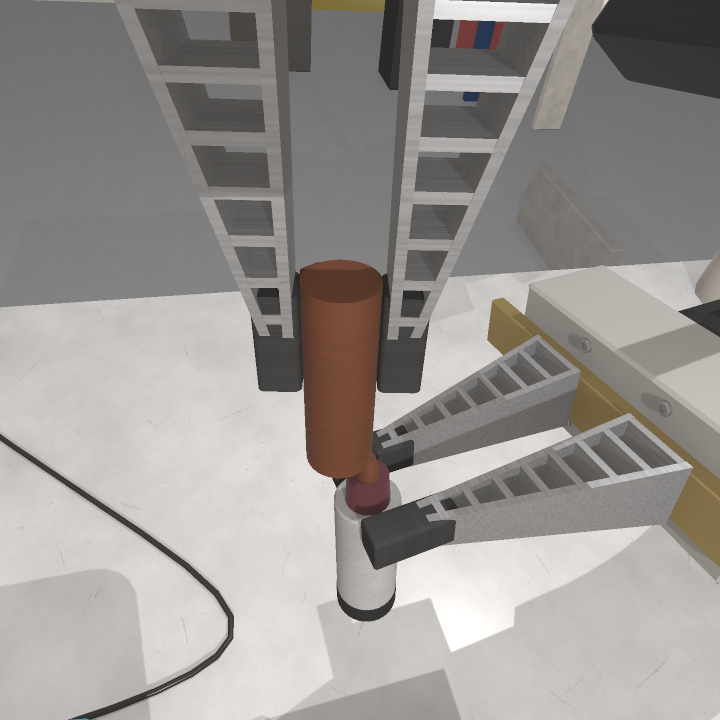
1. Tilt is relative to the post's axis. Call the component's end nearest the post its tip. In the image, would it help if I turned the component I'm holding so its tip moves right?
Yes
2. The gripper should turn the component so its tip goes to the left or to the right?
So the tip goes to the right.
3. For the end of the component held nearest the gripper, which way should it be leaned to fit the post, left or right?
left
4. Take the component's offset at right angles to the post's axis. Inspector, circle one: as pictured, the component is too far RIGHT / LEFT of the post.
Left
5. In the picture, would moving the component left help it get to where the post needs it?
No
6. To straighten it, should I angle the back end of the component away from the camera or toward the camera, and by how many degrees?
Away from the camera, 3 degrees
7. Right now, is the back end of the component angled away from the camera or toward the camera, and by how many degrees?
Toward the camera, 3 degrees
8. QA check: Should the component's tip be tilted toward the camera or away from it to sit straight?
The tip should be tilted 3° toward the camera.
